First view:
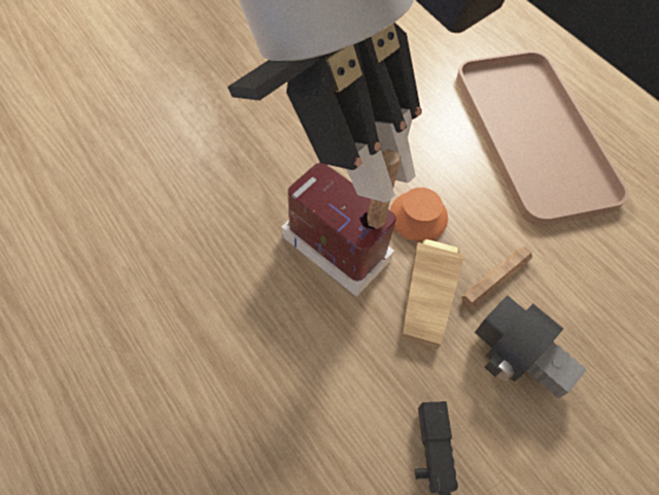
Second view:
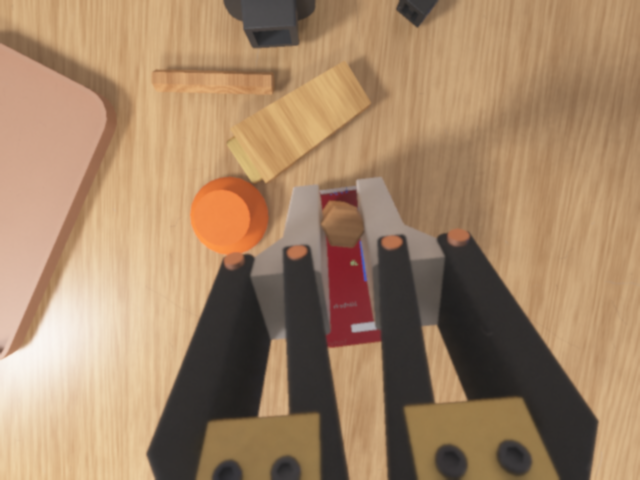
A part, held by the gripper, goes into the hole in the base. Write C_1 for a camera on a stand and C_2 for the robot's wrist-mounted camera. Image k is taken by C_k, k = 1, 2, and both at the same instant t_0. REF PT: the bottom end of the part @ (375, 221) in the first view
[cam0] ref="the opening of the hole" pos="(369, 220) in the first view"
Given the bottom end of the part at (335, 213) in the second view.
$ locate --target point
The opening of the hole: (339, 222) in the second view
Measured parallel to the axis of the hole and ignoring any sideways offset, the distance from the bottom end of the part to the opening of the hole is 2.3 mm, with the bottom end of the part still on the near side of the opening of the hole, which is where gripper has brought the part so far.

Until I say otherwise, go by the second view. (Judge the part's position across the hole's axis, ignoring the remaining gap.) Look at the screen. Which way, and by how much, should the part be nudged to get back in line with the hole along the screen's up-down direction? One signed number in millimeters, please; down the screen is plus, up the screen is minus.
+4.0 mm

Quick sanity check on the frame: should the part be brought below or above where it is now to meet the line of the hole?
Below

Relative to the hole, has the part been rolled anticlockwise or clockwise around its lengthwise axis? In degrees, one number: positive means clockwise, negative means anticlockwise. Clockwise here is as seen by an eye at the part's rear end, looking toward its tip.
13
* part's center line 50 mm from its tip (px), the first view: (385, 175)
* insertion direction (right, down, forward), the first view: [-0.04, 0.49, 0.87]
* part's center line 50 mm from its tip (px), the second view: (340, 222)
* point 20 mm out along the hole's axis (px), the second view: (341, 226)
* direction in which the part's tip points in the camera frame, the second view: [0.01, -0.12, 0.99]
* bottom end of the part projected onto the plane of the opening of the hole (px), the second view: (335, 213)
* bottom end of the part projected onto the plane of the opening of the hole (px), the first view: (375, 223)
